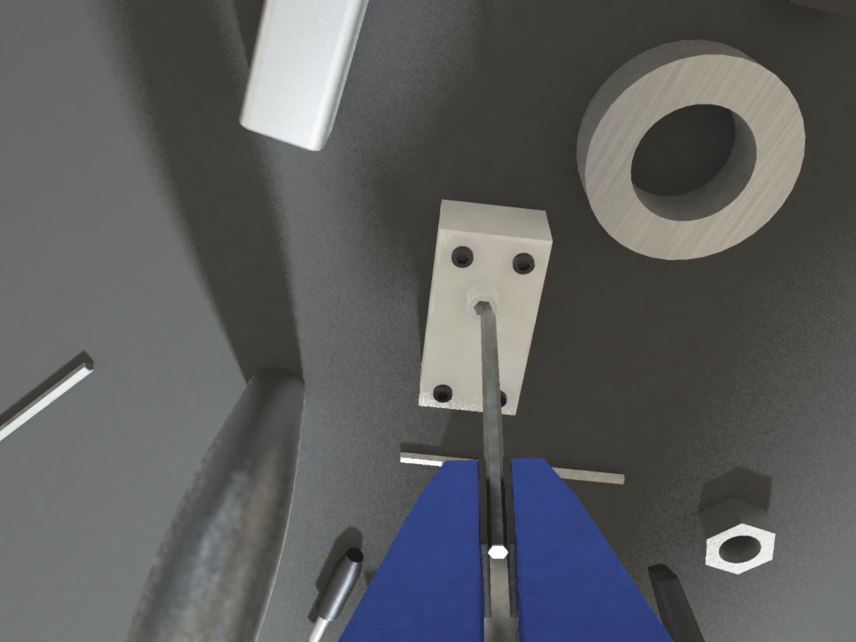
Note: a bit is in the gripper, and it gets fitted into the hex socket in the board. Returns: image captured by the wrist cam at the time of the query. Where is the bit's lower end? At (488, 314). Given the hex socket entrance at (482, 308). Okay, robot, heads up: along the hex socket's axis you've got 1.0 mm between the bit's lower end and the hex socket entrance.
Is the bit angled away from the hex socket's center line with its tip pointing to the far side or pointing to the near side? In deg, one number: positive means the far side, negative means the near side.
+1
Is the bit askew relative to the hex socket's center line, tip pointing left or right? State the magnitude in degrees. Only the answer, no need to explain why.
1° right
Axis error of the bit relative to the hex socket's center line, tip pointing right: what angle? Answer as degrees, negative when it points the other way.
+1
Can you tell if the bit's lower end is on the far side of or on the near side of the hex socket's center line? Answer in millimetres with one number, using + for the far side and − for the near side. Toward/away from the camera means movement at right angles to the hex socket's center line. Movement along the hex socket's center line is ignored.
+1.1
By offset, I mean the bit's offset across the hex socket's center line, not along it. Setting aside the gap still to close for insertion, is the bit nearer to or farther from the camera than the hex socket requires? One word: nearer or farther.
farther
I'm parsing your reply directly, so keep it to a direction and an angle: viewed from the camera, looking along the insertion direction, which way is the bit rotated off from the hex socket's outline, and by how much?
counterclockwise 10°
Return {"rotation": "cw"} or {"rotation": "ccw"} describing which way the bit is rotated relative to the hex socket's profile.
{"rotation": "ccw"}
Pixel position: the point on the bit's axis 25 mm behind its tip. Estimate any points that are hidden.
(490, 382)
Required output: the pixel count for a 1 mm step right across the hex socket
4.6
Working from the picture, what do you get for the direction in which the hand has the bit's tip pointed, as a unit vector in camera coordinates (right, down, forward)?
[0.05, -0.51, 0.86]
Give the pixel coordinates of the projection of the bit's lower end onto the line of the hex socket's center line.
(483, 310)
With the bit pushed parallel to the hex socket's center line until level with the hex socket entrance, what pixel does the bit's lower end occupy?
(487, 312)
